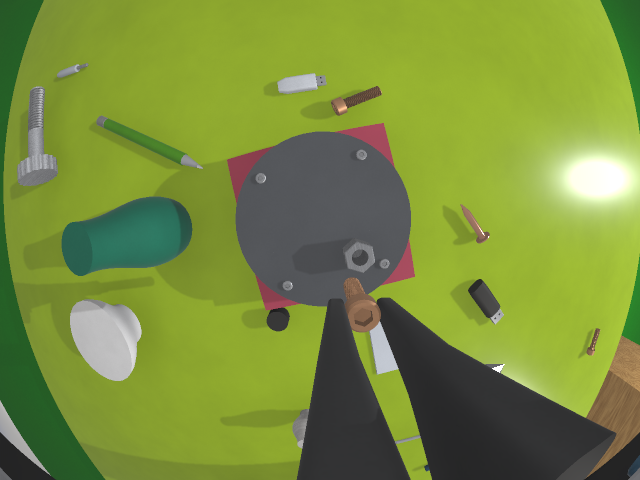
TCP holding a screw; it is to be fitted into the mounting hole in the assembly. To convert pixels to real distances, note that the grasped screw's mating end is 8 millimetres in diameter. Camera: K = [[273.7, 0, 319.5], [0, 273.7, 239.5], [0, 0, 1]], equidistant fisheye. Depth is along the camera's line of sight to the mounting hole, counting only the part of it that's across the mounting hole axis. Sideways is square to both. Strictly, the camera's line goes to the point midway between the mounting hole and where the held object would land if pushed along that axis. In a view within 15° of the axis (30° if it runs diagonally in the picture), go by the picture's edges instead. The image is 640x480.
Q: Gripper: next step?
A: Move the screw 9.6 mm to the right and 6.1 mm nearer to the camera. Then slide it straight in.

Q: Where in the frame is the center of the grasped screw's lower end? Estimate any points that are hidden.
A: (351, 285)

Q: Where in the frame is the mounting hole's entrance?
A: (360, 257)

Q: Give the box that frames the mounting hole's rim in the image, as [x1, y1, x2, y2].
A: [351, 249, 368, 265]

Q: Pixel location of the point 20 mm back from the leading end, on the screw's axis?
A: (357, 300)

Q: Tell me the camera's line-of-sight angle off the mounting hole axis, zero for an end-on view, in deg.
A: 15

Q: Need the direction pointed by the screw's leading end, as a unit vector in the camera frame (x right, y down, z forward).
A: [0.00, -0.15, 0.99]

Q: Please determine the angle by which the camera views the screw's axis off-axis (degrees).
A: 19

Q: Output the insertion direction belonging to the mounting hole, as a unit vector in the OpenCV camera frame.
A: [0.00, -0.15, 0.99]

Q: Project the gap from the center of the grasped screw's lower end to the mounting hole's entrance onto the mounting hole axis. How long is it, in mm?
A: Unclear when looking along the axis: roughly 9 to 24 mm. A look from the side would help.

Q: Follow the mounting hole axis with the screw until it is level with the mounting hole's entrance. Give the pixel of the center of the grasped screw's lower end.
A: (348, 276)

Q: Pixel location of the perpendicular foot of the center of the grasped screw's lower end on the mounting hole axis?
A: (364, 264)
